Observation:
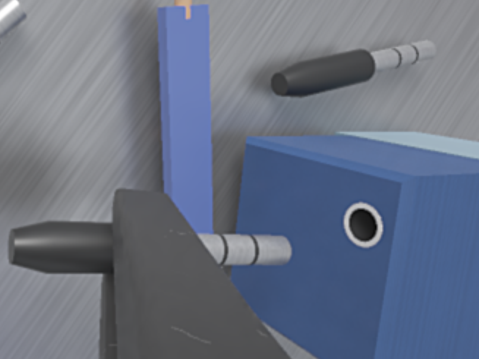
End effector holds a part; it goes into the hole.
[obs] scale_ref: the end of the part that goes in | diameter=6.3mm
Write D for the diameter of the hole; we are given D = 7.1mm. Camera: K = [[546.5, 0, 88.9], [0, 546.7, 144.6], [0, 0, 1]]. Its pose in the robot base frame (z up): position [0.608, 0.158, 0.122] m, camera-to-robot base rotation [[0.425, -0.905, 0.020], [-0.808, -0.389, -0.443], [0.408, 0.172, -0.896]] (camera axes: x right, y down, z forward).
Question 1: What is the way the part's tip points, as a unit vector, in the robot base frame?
[0.34, -0.93, 0.12]
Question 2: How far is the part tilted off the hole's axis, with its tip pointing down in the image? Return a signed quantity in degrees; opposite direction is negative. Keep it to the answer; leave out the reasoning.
+6
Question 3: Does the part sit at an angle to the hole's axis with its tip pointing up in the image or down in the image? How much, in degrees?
down, 6°
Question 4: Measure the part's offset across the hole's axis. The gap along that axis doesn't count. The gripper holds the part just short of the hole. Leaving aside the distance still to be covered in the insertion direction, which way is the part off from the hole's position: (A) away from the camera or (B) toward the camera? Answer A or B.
A
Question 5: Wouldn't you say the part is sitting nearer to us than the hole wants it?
No
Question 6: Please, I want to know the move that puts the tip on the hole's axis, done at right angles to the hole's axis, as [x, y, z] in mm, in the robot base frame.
[8.0, 3.5, 11.1]
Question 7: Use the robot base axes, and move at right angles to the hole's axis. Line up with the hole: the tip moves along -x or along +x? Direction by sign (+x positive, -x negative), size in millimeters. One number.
+8.0
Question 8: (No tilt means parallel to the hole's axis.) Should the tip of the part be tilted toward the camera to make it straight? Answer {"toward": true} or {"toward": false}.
{"toward": false}
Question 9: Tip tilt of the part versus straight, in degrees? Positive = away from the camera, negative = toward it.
-5°
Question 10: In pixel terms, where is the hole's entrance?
(362, 224)
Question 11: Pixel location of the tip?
(284, 250)
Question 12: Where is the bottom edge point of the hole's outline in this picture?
(366, 242)
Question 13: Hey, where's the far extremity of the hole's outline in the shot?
(348, 226)
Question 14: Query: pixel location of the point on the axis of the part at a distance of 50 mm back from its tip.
(69, 247)
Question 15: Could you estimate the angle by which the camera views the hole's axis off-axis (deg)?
40°
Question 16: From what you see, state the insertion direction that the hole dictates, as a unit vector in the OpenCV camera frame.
[0.91, -0.01, 0.41]
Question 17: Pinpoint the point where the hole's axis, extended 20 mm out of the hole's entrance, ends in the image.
(289, 232)
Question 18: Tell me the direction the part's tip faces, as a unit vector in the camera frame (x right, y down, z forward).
[0.95, 0.07, 0.31]
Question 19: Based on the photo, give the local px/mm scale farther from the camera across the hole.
4.1
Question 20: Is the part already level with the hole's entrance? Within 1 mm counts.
no
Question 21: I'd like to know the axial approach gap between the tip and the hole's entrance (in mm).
9.3 mm
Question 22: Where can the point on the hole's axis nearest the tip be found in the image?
(330, 228)
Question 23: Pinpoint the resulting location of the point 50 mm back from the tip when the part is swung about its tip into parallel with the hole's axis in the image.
(78, 274)
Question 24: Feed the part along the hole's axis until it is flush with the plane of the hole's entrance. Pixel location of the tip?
(315, 246)
